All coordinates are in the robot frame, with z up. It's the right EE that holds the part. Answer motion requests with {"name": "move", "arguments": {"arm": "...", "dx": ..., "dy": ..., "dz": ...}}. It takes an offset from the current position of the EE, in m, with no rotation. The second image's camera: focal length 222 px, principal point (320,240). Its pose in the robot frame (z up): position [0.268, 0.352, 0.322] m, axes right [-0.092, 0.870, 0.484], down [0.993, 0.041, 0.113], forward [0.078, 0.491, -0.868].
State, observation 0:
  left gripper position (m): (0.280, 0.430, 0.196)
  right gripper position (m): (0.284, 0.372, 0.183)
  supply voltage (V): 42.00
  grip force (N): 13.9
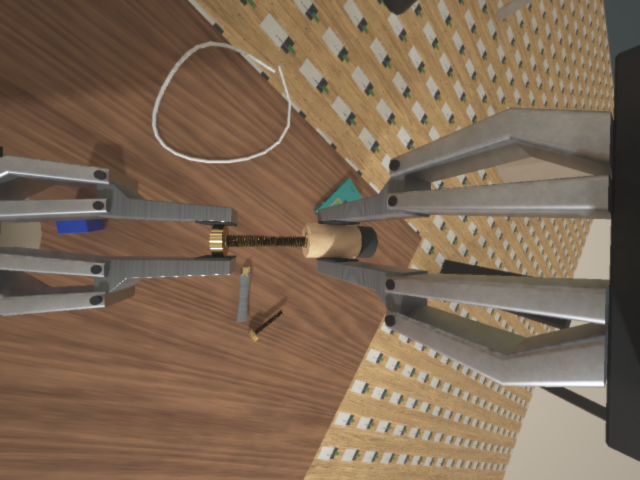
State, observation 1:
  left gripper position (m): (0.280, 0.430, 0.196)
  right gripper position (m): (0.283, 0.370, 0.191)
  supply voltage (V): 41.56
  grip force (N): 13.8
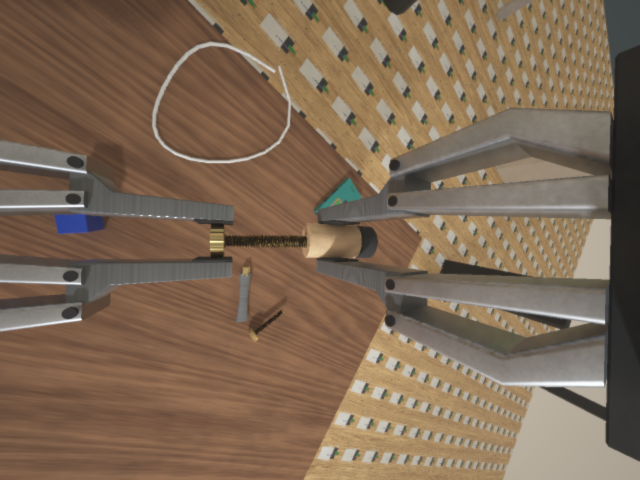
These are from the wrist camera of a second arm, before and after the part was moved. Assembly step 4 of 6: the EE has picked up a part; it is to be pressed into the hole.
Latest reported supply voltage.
41.56 V
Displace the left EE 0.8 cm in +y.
{"name": "move", "arguments": {"arm": "left", "dx": 0.000, "dy": 0.008, "dz": 0.000}}
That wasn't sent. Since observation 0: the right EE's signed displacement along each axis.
(-0.001, -0.002, 0.008)
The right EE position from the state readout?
(0.283, 0.370, 0.191)
